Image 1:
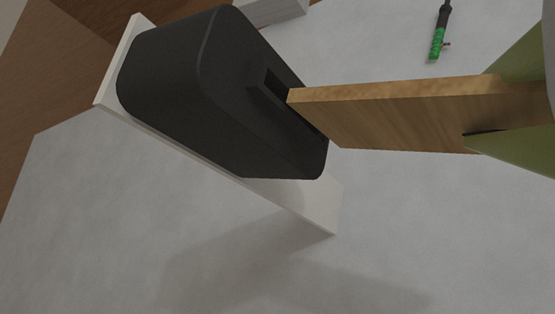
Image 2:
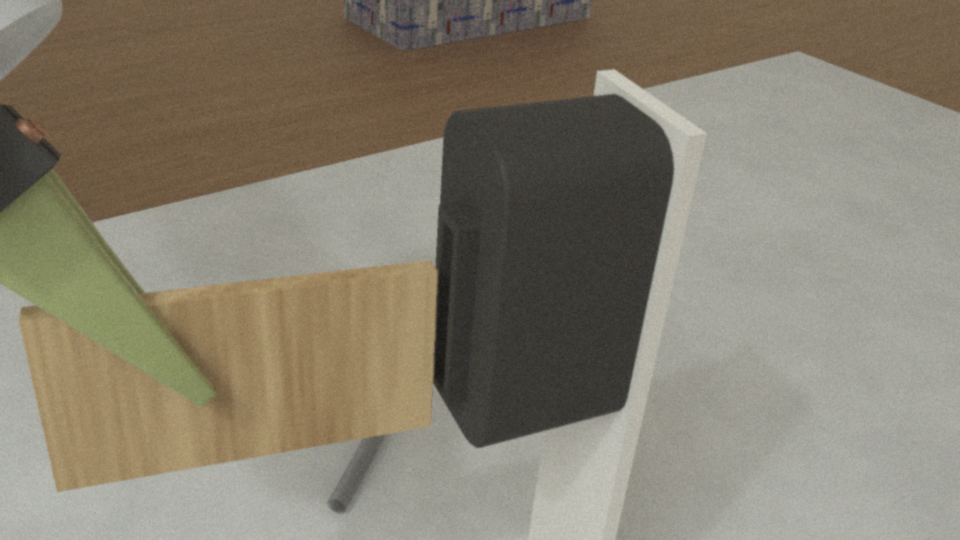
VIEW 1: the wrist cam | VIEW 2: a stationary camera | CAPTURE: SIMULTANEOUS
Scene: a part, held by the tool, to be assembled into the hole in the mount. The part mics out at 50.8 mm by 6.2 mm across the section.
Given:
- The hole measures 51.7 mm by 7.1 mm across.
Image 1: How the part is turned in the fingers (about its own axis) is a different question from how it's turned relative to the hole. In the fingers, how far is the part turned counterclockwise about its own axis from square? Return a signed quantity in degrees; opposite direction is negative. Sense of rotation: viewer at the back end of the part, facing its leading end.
-19
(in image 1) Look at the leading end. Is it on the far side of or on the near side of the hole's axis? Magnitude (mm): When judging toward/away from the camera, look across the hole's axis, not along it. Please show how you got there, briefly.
Image 1: leading end at (317, 121), hole at (299, 109)
Image 2: leading end at (431, 346), hole at (442, 309)
Let g be the gap along the axis, d the offset away from image 1's camera, and s the offset downward in image 1
s ≈ 6.0 mm
In image 1 it looks 7.6 mm out along the axis: 0.86 g + 0.51 d - 0.01 s = 7.6
In image 2 it looks 9.3 mm across the axis (down is positive): 0.99 d - 0.12 s = 9.3
Solving: g = 2.9 mm, d = 10.1 mm
So: 10.1 mm to the far side
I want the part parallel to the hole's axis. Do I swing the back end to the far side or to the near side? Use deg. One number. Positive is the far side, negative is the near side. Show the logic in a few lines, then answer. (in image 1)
Leading end at (317, 121)
50 mm back along its center line: (436, 121)
If it were straight, that would be at (438, 112)
The difference has a component of 1.4 px to the near side
At about 0.54 px/mm, that's 1.4 / 0.54 = 2.6 mm
Its back end leans asin(2.6 / 50) = 3° that way, so its leading end points to the far side
So: 3
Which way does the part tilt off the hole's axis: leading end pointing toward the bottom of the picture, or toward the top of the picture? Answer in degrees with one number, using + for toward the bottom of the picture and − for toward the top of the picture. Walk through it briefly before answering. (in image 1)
Leading end at (317, 121)
50 mm back along its center line: (436, 121)
If it were straight, that would be at (438, 112)
The difference has a component of 8.4 px toward the bottom of the picture
At about 2.75 px/mm, that's 8.4 / 2.75 = 3.1 mm
Its back end leans asin(3.1 / 50) = 4° that way, so its leading end points toward the top of the picture
So: -4
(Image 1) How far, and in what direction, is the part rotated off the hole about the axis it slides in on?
4 degrees counterclockwise
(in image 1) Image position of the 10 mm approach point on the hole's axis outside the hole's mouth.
(320, 107)
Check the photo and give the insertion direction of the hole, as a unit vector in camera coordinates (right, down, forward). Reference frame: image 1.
[-0.82, 0.01, 0.57]
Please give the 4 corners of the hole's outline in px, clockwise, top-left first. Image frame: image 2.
(442, 219), (453, 233), (443, 391), (434, 375)
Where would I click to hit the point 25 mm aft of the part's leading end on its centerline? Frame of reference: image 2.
(340, 359)
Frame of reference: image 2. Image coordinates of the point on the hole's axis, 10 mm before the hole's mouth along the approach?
(407, 316)
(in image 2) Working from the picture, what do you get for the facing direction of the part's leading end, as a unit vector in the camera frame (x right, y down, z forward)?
[0.94, -0.11, 0.32]
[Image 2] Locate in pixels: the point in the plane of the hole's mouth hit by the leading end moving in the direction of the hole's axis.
(441, 344)
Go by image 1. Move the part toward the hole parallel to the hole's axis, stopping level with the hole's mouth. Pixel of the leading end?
(311, 122)
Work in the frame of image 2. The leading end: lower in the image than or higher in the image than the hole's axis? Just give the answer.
Lower
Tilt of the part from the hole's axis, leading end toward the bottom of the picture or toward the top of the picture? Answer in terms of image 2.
Down
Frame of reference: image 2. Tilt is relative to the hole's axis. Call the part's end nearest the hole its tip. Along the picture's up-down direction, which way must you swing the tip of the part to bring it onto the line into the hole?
Upward
